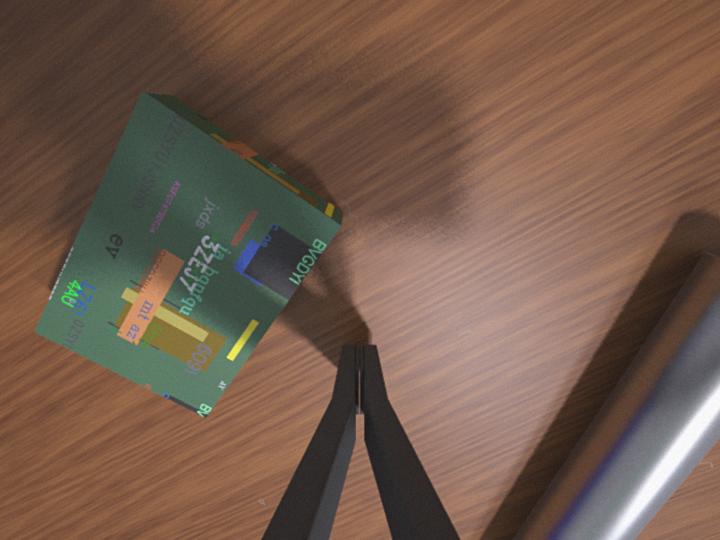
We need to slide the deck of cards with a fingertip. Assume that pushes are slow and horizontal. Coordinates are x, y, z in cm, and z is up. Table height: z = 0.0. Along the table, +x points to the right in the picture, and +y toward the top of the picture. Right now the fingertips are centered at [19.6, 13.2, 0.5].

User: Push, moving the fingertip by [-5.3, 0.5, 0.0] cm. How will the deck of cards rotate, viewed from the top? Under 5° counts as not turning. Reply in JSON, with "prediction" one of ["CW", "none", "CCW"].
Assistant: {"prediction": "CW"}
